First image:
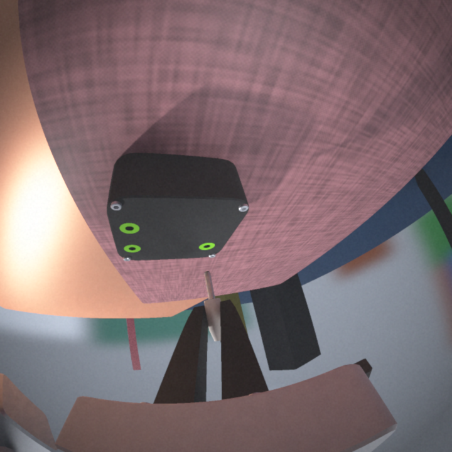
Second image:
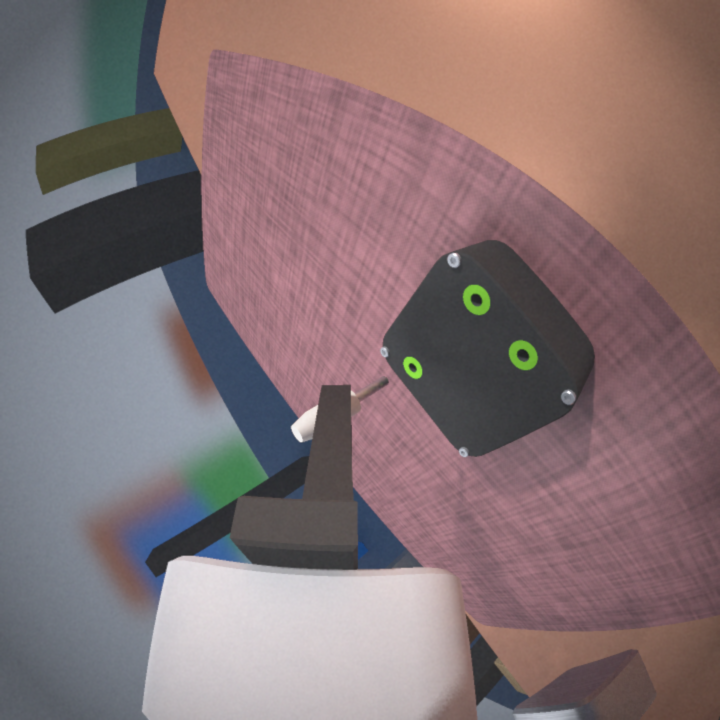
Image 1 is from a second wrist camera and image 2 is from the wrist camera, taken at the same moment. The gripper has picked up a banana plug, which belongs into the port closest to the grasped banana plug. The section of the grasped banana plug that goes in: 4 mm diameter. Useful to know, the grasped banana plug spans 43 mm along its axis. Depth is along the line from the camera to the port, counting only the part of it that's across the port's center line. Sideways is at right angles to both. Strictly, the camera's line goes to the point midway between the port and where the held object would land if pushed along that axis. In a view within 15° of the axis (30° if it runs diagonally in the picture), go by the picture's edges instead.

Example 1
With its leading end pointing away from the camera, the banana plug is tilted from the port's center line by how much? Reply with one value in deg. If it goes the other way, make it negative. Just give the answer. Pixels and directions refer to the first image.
-1
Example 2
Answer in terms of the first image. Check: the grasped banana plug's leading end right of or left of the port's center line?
Left
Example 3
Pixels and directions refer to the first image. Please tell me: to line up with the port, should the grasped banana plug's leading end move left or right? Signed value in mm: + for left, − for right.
-2.9
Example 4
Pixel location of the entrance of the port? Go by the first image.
[206, 246]
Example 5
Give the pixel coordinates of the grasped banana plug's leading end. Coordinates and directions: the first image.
[206, 271]
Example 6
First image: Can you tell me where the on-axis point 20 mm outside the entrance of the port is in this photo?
[212, 275]
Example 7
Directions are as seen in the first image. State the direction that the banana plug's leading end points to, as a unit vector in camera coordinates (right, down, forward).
[-0.20, -0.86, 0.46]
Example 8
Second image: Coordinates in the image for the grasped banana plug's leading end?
[386, 379]
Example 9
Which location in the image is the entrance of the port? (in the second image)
[412, 367]
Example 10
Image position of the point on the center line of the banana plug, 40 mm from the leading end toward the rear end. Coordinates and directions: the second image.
[303, 430]
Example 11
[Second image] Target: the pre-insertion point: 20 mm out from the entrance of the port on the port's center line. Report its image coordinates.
[380, 389]
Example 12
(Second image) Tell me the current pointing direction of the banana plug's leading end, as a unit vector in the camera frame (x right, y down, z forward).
[0.74, -0.40, 0.54]
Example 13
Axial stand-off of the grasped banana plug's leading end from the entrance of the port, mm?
16.8 mm
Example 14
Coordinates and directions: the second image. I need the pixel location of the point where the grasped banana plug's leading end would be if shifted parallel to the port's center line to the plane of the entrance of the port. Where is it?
[413, 362]
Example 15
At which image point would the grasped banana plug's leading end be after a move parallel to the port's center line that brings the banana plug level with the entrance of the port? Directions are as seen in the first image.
[202, 247]
